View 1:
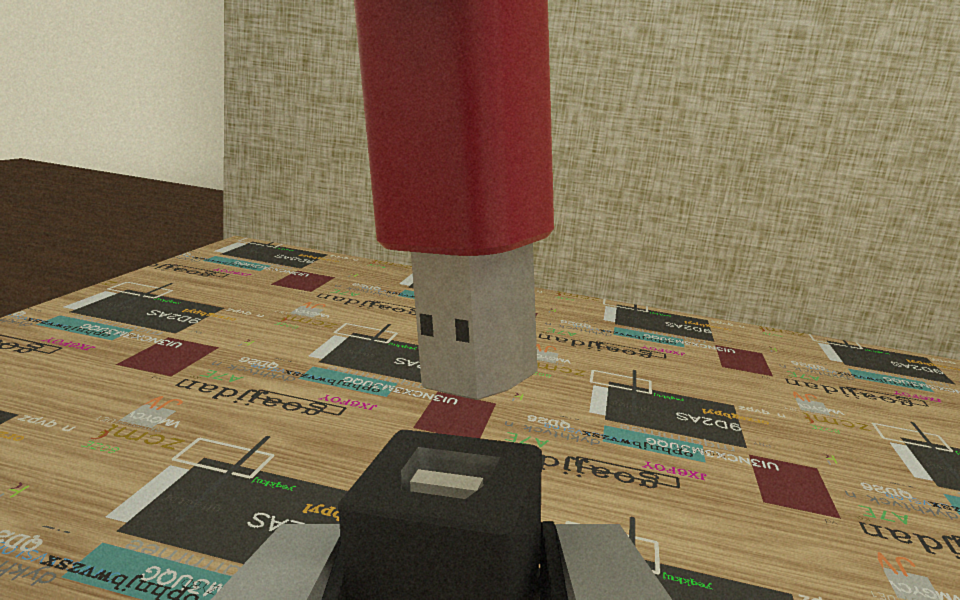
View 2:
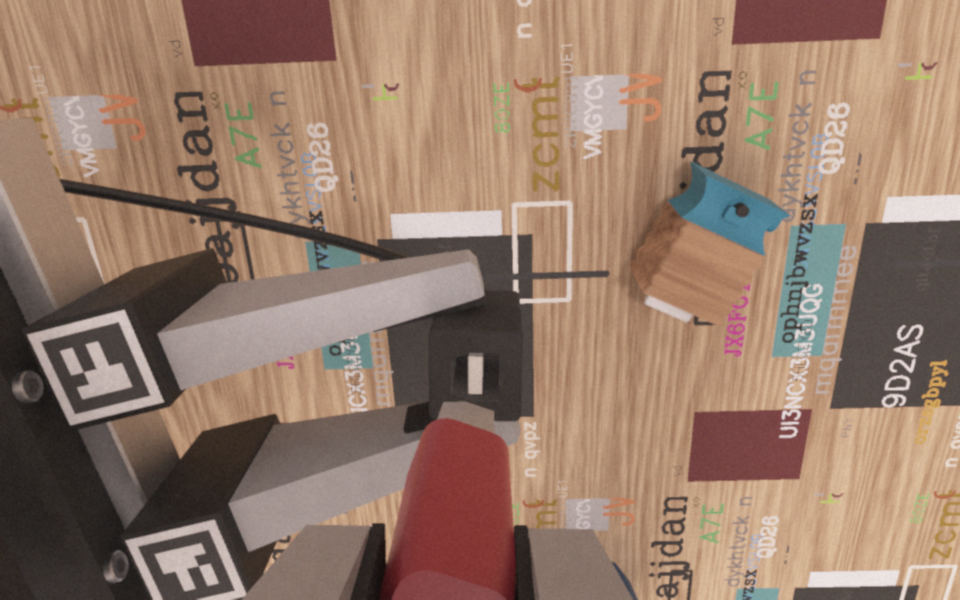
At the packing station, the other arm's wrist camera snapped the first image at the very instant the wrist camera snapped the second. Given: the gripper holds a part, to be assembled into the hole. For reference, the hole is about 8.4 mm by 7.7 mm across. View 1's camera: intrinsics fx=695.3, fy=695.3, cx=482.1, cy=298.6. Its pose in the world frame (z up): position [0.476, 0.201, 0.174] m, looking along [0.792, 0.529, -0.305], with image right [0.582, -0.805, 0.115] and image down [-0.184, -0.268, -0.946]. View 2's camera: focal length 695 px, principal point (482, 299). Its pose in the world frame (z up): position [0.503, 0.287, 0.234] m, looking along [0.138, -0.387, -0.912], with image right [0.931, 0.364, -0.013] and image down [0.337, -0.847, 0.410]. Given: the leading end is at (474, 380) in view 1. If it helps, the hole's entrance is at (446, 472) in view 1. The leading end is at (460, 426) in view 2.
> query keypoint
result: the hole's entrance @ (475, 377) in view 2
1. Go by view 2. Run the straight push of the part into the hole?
No. Swing the part's rear end 3 deg to the far side, pivoting on its leading end. Twist it 19 deg counterclockwise, as seen from its rear end. Move the part 1.4 mm right and 3.5 mm to the near side. Then guide it straight in.
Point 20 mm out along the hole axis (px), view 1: (440, 261)
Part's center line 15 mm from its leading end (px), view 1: (464, 202)
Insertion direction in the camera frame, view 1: [0.01, 0.96, 0.29]
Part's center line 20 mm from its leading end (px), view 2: (454, 497)
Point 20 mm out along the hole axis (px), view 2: (469, 438)
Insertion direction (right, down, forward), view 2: [0.03, -0.29, 0.96]
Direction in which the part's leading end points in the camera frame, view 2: [0.01, -0.24, 0.97]
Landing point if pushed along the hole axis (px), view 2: (464, 396)
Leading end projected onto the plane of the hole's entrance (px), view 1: (476, 486)
